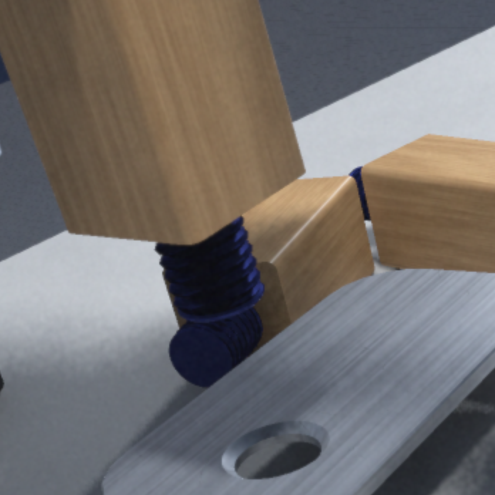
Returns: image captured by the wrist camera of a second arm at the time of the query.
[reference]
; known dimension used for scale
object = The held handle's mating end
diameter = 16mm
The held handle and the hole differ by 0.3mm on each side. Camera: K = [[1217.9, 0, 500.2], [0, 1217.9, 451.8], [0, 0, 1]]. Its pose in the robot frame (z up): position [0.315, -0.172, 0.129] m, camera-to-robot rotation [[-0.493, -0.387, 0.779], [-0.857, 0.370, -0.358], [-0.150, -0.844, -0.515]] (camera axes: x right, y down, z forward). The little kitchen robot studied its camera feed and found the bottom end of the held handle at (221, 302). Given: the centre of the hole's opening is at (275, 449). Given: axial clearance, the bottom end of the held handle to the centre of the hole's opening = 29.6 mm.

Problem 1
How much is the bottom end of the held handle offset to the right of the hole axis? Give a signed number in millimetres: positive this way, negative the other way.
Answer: -1.9
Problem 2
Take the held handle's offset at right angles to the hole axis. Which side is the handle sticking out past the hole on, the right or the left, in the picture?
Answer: left
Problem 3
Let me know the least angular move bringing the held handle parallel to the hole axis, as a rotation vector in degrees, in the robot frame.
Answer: [2, 1, 0]
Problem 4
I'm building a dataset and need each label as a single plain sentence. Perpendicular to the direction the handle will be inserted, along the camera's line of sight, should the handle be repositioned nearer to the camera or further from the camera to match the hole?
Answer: It should be repositioned nearer to the camera.
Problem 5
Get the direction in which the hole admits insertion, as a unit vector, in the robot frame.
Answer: [0.00, 0.00, -1.00]
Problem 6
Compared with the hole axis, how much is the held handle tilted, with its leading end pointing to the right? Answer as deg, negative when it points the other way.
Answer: 2
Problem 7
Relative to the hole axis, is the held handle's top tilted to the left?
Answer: yes
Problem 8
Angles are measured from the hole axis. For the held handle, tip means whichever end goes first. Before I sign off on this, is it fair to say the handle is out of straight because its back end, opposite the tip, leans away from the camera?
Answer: No
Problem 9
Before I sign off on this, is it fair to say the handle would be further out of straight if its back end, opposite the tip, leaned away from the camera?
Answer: No
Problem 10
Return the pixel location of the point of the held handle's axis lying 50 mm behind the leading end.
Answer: (126, 11)
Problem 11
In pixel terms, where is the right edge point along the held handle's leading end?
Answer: (261, 290)
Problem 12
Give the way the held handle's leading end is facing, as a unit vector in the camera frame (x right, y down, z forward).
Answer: [0.17, 0.82, 0.54]
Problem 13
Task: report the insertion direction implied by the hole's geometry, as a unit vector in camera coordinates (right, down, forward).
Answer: [0.15, 0.84, 0.51]
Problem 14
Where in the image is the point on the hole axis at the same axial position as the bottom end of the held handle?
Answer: (234, 304)
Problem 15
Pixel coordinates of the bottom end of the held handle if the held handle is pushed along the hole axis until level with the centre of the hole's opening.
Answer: (264, 445)
